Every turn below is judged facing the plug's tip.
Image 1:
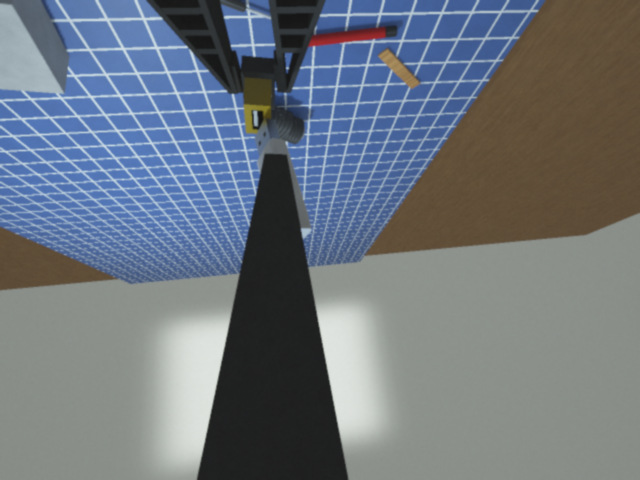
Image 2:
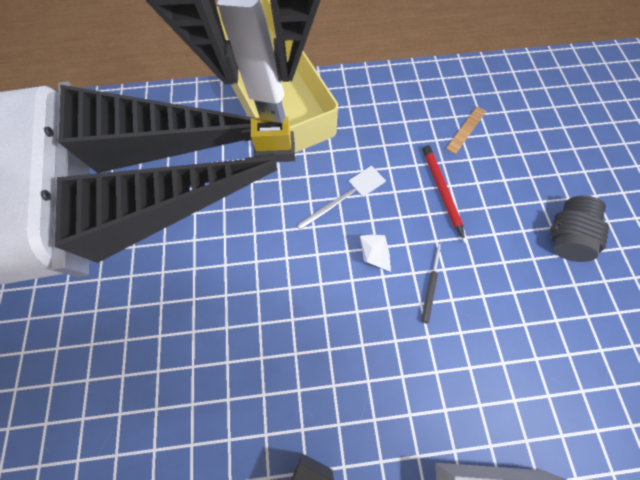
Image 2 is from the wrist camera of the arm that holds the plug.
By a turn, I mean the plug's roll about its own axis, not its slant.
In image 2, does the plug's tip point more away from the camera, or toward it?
Away
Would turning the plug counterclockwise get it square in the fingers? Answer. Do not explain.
No
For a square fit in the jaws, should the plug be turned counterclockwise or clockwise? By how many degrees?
24° clockwise
